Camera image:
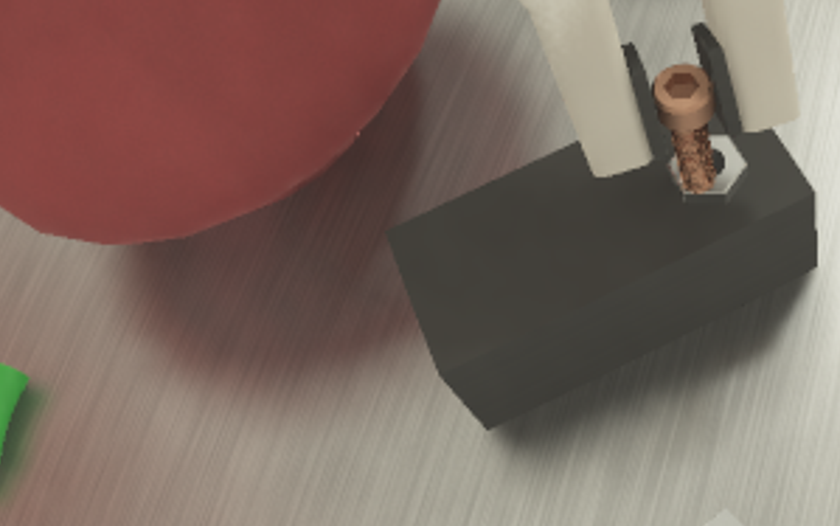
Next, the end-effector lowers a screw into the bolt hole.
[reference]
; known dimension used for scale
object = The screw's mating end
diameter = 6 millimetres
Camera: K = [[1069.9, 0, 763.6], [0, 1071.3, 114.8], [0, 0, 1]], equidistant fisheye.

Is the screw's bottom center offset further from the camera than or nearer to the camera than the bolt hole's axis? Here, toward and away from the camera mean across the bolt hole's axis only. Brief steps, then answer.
Bottom at (698, 179), bolt hole at (706, 163)
Gap along the axis ≈ 1.2 mm
Pushed straight in, it lands at (699, 183)
Its miss has a component of 18.6 px nearer to the camera
Scale that way ≈ 4.99 px/mm
Offset = 18.6 / 4.99 = 3.7 mm
Answer: nearer

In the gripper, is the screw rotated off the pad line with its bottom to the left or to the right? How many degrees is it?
1° left

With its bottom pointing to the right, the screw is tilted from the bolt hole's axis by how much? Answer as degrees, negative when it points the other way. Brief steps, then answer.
Bottom at (698, 179)
20 mm back along its center line: (685, 109)
If it were straight, that would be at (684, 109)
The difference has a component of 1.3 px to the right
At about 6.61 px/mm, that's 1.3 / 6.61 = 0.2 mm
Its rear end leans asin(0.2 / 20) = 1° that way, so its bottom points to the left
Answer: -1

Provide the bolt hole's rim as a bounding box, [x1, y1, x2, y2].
[687, 147, 725, 179]

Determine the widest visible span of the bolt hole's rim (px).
38

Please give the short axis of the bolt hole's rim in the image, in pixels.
32

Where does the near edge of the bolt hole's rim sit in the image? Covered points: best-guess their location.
(709, 178)

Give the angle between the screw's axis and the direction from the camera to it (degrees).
33

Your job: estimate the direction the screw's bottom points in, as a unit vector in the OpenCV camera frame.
[0.05, 0.58, 0.81]

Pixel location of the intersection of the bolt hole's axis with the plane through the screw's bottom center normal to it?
(705, 159)
